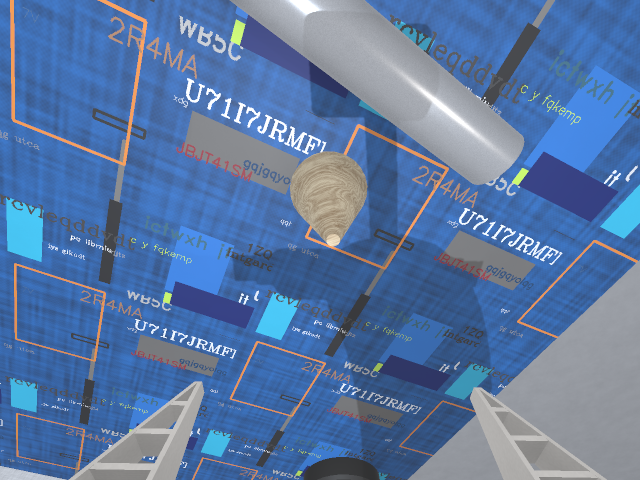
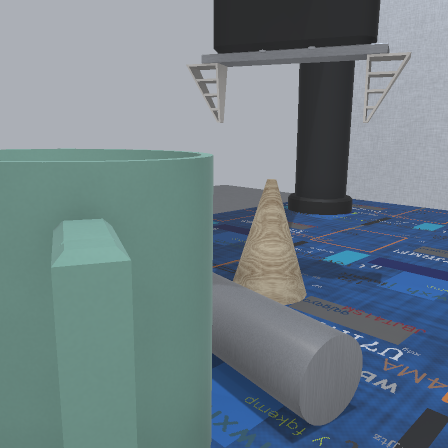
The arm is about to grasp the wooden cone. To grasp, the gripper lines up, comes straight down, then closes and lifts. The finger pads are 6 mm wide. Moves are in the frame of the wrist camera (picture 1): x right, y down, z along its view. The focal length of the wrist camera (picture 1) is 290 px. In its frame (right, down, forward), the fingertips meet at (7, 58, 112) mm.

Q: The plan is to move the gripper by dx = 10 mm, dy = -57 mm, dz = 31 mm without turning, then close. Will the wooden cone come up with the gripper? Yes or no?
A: No

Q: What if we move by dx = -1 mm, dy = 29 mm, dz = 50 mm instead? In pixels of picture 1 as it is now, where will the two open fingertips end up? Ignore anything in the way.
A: (237, 394) and (423, 397)

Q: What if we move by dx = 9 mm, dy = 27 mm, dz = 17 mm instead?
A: (239, 429) and (473, 433)

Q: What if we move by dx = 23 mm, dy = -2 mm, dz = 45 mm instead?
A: (278, 341) and (470, 345)

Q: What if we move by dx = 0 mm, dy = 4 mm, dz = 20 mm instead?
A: (221, 374) and (449, 379)
